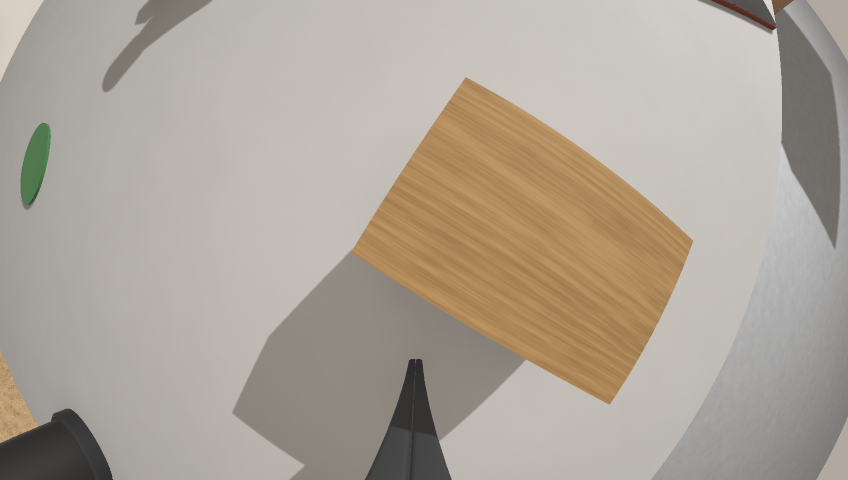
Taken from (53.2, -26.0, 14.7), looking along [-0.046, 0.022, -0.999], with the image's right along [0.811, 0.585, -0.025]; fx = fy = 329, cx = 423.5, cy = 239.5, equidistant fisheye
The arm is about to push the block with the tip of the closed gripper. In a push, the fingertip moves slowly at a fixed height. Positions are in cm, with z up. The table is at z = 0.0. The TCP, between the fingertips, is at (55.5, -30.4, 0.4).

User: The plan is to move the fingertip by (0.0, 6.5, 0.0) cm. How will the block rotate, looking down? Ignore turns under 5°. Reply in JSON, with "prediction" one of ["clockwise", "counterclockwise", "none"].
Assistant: {"prediction": "none"}
